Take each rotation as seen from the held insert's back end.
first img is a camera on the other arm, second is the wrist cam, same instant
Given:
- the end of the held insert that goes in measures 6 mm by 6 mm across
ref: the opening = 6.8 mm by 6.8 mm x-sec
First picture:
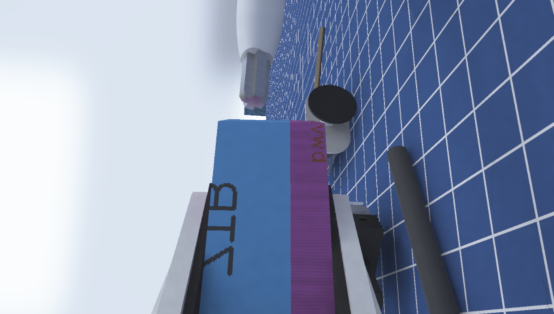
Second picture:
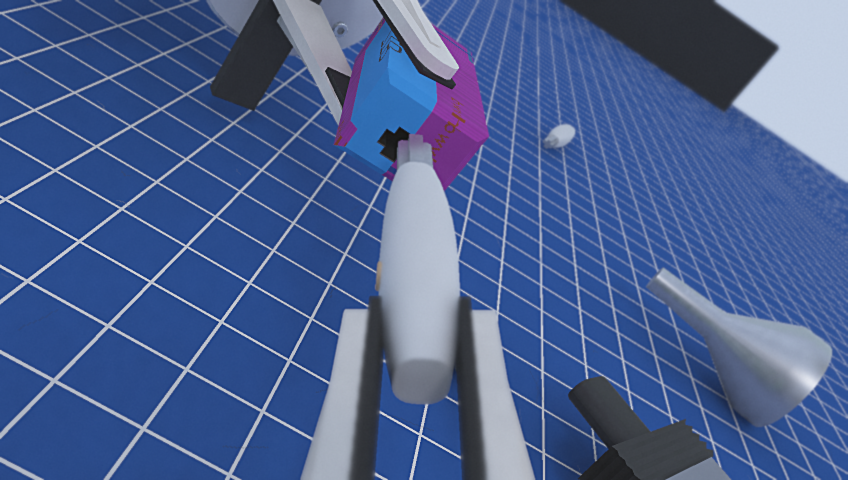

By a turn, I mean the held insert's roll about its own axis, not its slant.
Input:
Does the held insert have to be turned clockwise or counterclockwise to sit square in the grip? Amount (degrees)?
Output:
counterclockwise, 7°
